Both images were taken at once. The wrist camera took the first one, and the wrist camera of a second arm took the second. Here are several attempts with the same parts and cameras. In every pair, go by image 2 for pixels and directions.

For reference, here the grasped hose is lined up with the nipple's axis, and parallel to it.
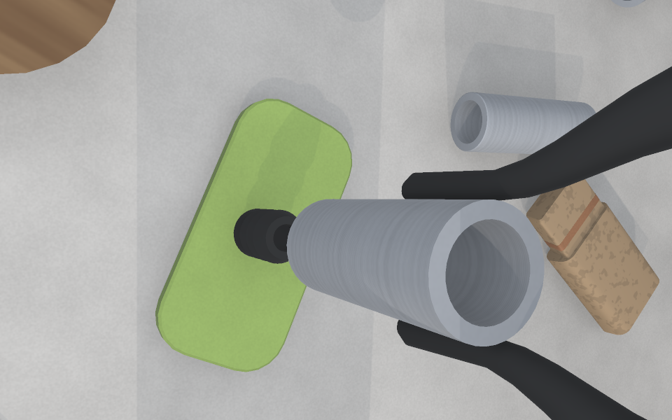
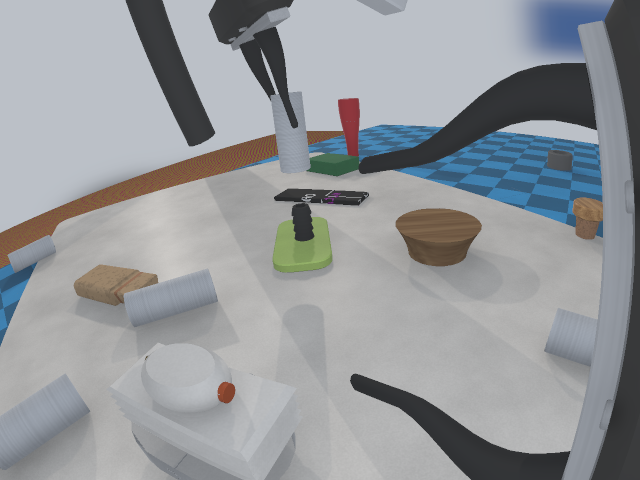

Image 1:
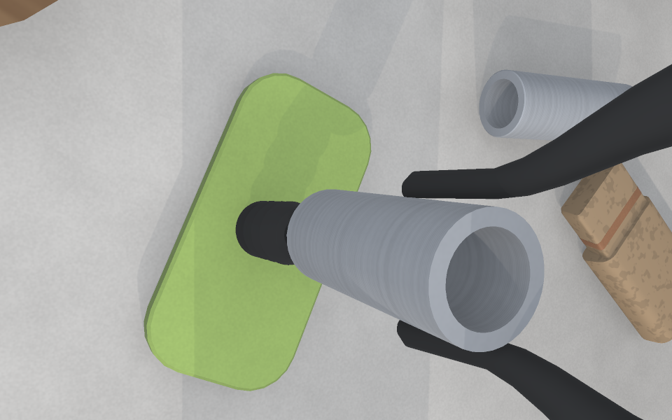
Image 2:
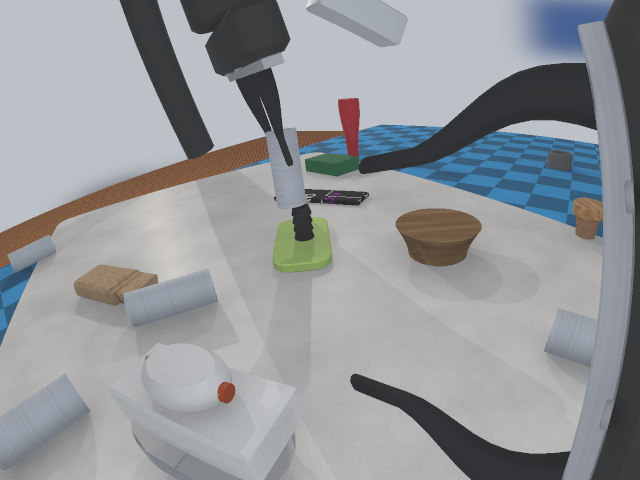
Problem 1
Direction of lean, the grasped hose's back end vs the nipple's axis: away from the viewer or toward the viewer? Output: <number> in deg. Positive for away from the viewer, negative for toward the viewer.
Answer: 3.4
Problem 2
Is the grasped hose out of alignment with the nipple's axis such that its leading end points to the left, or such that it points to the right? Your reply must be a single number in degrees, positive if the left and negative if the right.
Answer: -0.8
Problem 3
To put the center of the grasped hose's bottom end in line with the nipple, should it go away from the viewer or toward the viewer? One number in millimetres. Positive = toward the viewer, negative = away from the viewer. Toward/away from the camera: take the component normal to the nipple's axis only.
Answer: -1.8
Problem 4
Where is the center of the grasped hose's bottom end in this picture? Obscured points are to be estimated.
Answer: [291, 204]
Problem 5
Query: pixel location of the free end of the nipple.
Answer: [300, 205]
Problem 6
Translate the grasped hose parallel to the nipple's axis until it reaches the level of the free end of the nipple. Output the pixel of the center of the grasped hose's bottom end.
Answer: [292, 207]
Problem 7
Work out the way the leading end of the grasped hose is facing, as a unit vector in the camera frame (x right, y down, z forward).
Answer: [0.13, 0.92, 0.37]

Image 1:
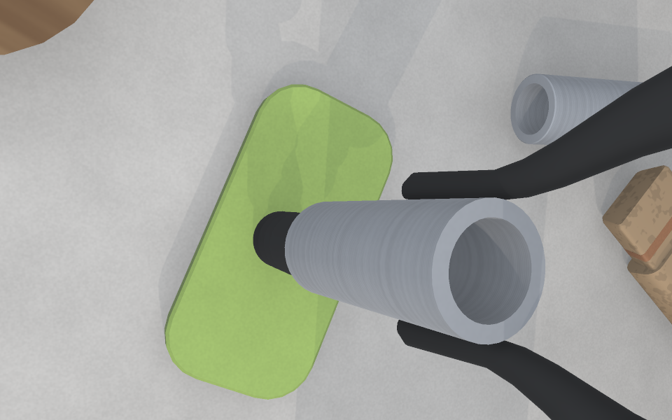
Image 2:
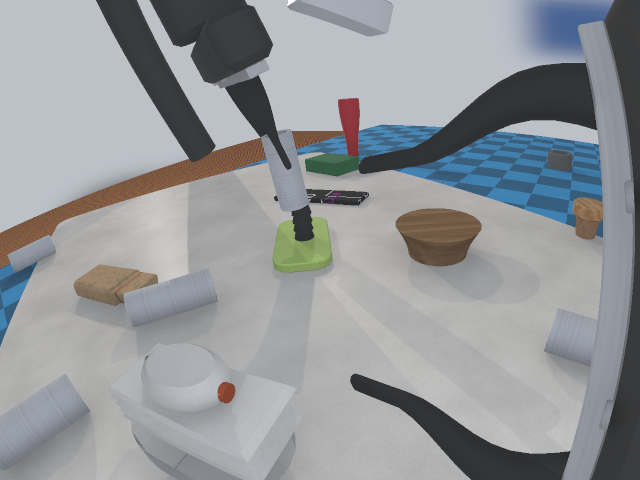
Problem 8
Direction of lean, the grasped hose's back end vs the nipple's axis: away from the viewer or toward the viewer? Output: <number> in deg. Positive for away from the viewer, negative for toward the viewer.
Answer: -3.1
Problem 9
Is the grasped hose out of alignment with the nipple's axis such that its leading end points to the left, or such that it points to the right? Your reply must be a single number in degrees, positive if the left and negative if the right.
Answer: -6.4
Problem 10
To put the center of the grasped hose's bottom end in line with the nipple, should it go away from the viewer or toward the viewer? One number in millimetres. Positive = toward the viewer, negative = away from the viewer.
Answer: -1.0
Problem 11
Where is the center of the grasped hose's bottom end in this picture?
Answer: [294, 205]
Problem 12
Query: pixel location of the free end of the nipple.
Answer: [300, 205]
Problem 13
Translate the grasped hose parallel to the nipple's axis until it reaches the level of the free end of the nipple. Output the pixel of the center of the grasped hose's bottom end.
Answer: [295, 207]
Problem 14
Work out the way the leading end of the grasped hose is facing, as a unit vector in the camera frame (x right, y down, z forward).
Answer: [0.21, 0.85, 0.48]
